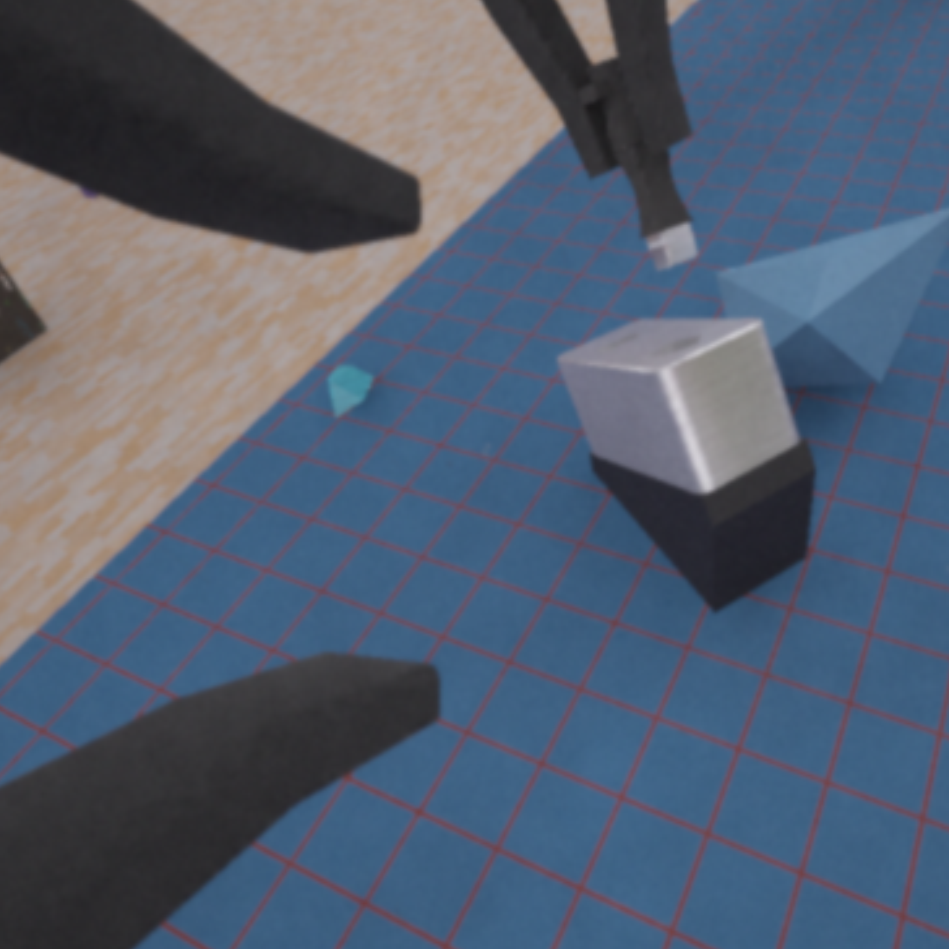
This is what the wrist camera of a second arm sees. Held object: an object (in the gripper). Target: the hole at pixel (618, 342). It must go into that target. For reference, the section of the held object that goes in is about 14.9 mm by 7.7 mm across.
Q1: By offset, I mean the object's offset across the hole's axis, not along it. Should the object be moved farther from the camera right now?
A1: No
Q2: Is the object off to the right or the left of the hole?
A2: It's off to the right.
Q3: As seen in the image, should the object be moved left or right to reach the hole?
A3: Left
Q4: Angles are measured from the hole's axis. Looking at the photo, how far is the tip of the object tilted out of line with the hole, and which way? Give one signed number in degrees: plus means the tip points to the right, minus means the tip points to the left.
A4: -2°
